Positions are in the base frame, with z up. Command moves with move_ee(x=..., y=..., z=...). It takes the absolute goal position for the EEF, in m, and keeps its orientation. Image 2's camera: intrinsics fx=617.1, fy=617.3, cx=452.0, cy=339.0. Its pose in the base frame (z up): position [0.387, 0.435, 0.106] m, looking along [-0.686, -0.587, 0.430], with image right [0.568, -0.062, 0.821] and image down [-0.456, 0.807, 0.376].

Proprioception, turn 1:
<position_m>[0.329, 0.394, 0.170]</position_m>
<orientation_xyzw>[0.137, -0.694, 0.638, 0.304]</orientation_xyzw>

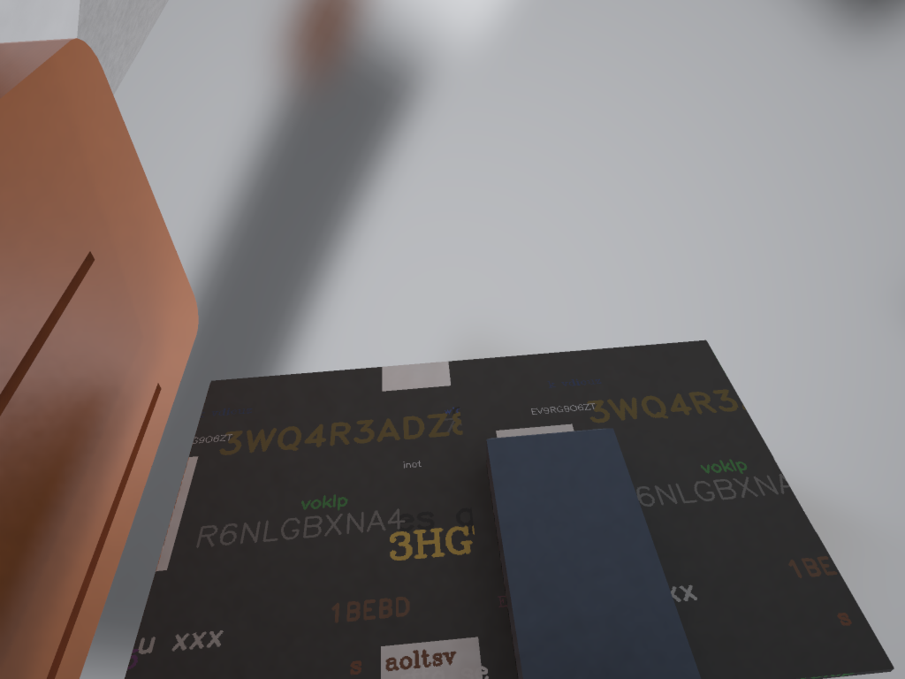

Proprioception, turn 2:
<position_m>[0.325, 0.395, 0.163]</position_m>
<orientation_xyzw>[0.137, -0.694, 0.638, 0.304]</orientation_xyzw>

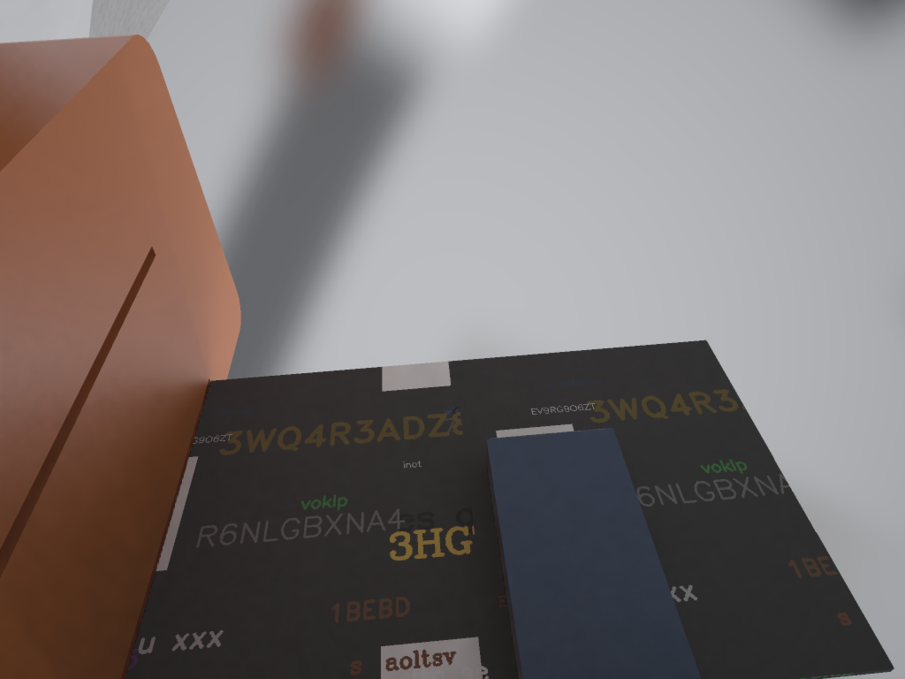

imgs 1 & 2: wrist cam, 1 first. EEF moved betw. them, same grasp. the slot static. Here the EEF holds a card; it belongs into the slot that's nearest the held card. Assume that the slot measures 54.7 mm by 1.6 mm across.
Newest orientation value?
[0.137, -0.694, 0.638, 0.304]
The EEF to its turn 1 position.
move_ee(x=0.329, y=0.394, z=0.170)
